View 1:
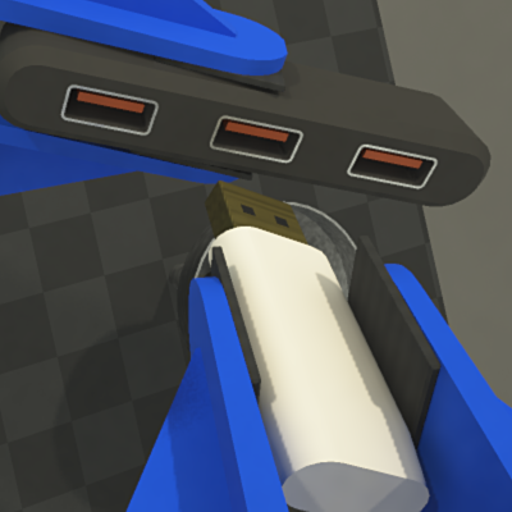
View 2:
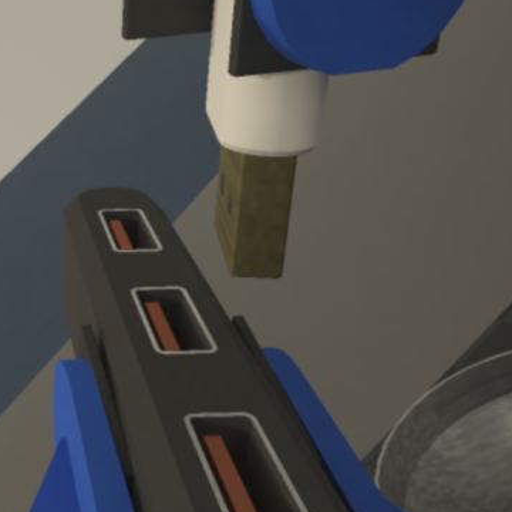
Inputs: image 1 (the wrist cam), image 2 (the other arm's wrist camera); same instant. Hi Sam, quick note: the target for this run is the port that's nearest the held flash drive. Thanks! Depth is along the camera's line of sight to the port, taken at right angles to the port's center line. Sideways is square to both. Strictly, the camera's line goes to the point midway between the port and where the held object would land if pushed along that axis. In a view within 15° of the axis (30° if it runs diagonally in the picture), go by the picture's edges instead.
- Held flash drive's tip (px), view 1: (247, 203)
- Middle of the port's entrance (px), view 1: (256, 139)
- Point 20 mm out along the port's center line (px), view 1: (293, 223)
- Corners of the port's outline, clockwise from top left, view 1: (222, 117), (301, 133), (288, 161), (211, 145)
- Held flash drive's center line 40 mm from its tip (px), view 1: (338, 447)
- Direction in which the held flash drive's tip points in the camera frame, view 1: [-0.06, -0.53, 0.85]
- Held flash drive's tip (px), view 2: (245, 250)
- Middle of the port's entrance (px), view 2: (171, 318)
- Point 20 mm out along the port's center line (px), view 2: (184, 124)
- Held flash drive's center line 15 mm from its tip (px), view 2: (261, 96)
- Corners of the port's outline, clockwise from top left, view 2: (133, 289), (180, 288), (214, 350), (160, 352)
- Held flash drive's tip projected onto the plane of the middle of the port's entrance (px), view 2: (238, 320)
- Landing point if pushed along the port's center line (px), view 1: (236, 173)
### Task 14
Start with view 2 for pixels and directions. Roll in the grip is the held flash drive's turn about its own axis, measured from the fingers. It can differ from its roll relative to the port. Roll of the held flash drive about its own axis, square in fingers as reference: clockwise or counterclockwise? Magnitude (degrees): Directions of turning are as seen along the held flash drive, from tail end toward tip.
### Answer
Clockwise, 27°
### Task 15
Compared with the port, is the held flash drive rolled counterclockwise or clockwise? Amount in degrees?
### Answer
Clockwise, 9°
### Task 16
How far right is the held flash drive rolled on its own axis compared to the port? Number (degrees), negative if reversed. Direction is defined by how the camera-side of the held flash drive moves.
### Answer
-9
